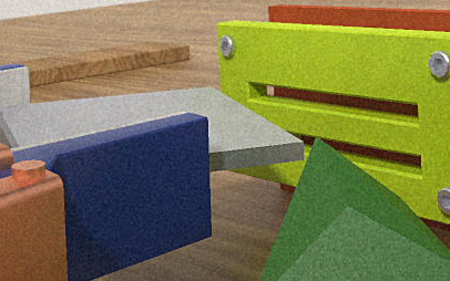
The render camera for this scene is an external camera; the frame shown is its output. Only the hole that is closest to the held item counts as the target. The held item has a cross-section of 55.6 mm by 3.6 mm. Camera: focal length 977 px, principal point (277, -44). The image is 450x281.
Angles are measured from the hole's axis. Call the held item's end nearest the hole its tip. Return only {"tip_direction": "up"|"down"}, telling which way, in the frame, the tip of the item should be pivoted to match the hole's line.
{"tip_direction": "up"}
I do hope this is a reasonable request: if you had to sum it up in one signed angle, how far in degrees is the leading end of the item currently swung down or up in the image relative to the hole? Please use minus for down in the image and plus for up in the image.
-7°
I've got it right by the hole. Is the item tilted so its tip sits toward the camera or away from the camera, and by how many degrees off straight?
Tip toward the camera, 18°
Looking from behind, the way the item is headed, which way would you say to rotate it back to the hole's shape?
Counterclockwise.
